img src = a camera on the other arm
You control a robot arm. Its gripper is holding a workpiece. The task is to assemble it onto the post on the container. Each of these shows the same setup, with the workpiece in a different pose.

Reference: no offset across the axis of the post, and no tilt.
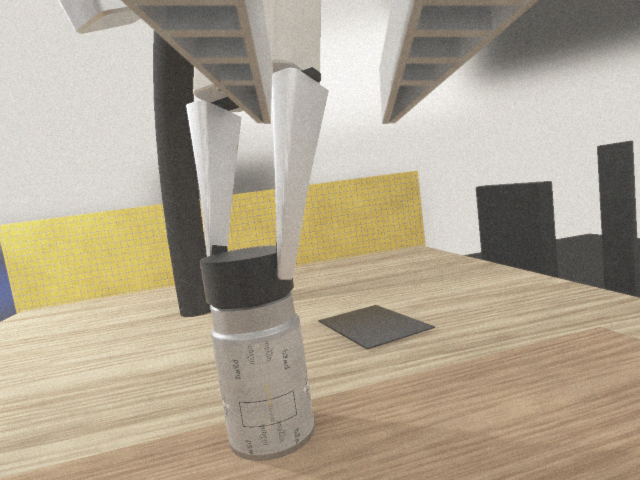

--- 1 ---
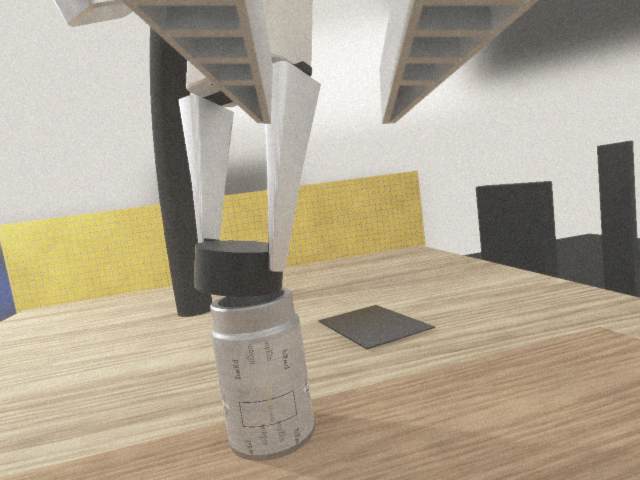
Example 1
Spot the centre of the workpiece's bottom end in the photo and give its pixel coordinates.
(239, 285)
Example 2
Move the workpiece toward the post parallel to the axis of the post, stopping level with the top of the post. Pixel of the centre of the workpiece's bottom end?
(241, 297)

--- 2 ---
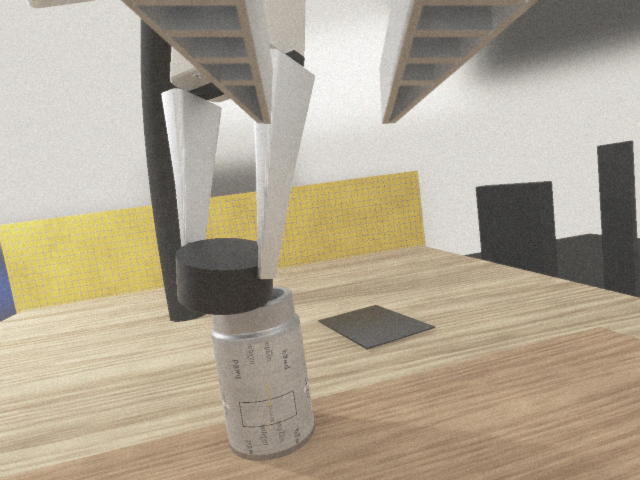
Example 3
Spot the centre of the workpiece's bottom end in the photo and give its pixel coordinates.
(226, 293)
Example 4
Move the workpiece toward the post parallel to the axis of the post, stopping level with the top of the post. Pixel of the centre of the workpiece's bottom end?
(228, 306)

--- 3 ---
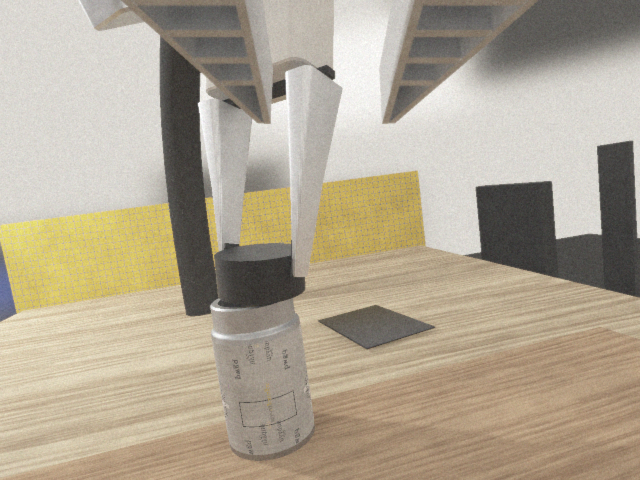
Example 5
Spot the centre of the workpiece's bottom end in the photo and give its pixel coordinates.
(262, 291)
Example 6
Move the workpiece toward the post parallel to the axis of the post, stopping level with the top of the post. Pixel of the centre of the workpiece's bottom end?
(263, 295)
